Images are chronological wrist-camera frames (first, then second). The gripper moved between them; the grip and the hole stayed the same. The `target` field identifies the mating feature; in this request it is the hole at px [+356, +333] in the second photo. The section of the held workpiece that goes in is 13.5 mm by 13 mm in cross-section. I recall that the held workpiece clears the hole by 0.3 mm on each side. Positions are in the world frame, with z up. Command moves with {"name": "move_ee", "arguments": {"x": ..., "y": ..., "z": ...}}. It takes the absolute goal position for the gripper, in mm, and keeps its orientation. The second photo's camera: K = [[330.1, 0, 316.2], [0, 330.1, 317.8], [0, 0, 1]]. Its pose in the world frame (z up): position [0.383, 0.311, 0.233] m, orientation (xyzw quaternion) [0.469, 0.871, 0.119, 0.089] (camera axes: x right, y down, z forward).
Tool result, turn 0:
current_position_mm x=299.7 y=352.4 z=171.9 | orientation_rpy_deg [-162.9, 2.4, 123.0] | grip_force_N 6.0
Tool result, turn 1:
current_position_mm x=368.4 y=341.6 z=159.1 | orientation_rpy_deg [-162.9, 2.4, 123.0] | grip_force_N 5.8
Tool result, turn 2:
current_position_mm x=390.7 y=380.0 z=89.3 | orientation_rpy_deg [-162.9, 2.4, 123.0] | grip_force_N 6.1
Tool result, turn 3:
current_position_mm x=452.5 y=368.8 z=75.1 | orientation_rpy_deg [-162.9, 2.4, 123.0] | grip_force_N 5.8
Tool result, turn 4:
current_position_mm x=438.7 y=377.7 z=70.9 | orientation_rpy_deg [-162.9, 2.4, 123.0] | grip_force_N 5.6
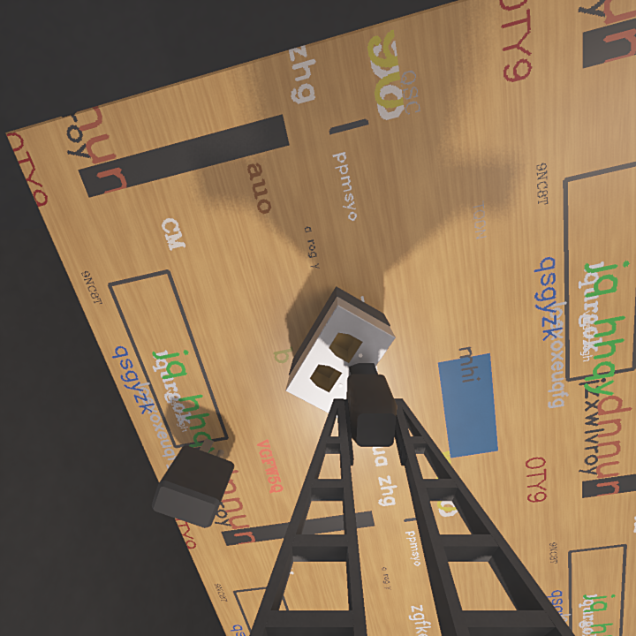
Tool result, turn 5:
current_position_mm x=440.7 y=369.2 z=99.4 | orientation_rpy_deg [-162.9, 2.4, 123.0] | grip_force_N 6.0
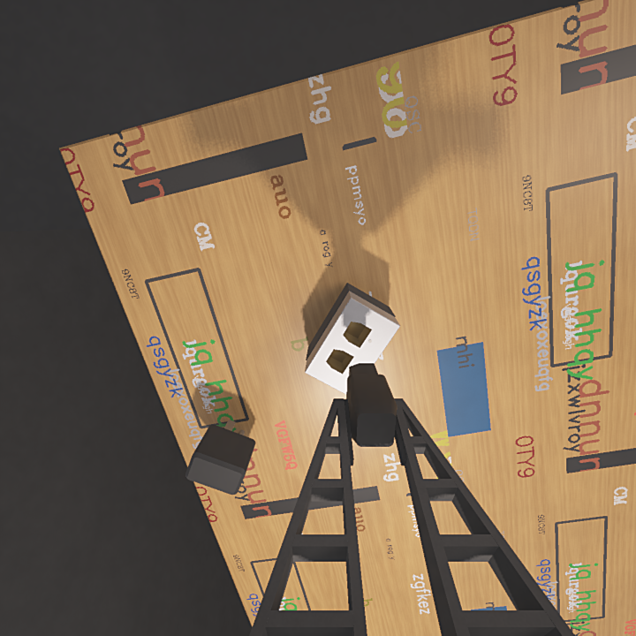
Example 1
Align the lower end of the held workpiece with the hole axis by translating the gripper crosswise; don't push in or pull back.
{"name": "move_ee", "arguments": {"x": 431.1, "y": 362.2, "z": 99.4}}
